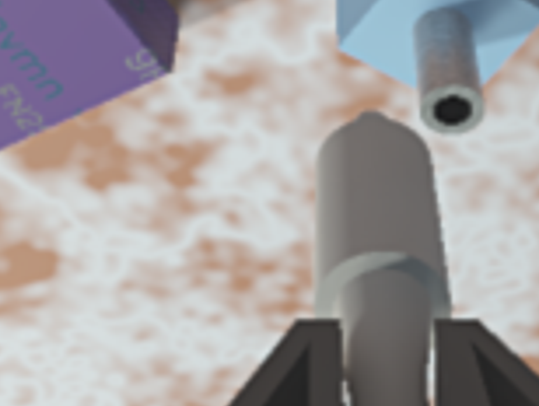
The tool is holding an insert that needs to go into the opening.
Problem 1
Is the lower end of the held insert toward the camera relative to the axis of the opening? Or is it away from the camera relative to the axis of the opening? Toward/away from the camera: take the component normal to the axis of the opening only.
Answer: toward

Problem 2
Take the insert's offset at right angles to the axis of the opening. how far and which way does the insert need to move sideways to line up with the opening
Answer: 10.3 mm right

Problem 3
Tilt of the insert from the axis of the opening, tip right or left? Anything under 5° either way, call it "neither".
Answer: neither

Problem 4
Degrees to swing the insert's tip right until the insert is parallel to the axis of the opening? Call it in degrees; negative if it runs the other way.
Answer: 1

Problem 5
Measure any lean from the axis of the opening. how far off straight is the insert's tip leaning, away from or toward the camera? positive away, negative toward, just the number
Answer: +10°

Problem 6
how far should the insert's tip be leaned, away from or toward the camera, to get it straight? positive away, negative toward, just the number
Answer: -10°
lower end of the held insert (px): [371, 125]
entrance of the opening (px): [452, 110]
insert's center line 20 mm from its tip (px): [378, 234]
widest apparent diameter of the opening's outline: 42 px
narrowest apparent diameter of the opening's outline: 31 px
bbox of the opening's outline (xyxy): [431, 94, 473, 126]
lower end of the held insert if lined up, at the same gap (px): [456, 141]
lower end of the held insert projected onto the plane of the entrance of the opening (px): [369, 95]
